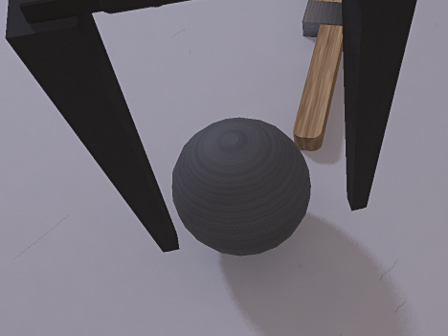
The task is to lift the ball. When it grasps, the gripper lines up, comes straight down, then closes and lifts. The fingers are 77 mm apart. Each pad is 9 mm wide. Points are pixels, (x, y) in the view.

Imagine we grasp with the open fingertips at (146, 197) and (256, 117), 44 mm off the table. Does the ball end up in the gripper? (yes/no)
no
